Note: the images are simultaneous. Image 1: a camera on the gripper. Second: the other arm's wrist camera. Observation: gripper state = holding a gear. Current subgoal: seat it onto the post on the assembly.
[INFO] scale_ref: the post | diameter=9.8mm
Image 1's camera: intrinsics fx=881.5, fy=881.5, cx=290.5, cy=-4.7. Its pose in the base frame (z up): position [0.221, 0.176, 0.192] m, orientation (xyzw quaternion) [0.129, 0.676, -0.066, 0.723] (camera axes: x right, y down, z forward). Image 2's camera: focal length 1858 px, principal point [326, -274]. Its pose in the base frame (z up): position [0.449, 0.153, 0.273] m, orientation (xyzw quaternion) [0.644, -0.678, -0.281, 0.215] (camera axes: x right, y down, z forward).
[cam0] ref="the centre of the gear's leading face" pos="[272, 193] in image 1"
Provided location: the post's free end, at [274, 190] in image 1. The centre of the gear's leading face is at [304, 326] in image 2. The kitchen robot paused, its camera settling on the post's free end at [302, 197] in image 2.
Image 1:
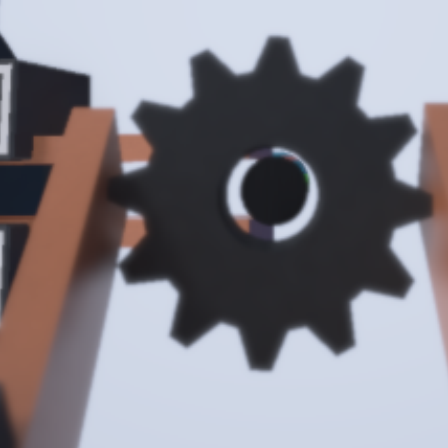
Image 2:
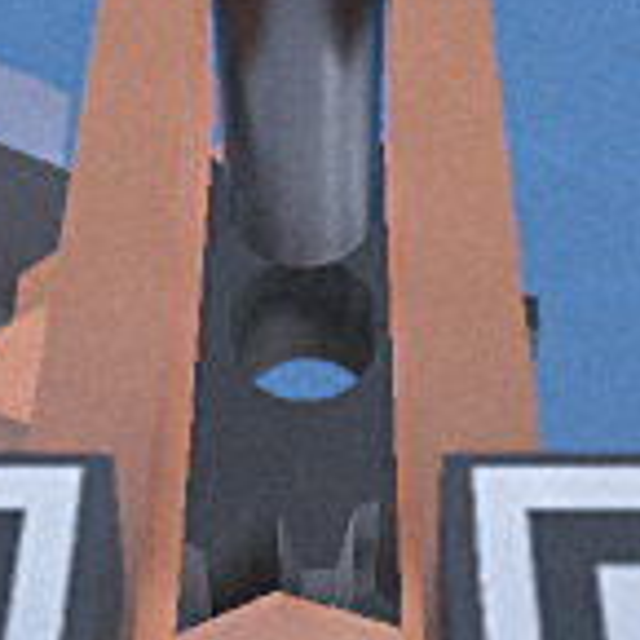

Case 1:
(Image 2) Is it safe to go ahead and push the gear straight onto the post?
Yes. It's lined up and straight, so guide it straight on.
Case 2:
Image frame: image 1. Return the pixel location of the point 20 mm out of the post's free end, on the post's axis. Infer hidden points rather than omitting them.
[272, 194]
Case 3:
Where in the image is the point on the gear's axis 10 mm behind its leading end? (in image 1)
[271, 195]
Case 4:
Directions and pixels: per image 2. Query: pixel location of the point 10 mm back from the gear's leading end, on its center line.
[305, 388]
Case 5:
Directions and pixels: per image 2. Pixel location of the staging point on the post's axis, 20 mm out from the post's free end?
[304, 340]
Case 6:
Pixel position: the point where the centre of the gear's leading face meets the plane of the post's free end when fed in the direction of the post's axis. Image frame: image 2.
[302, 197]
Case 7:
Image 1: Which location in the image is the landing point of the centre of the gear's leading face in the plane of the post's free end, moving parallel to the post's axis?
[274, 190]
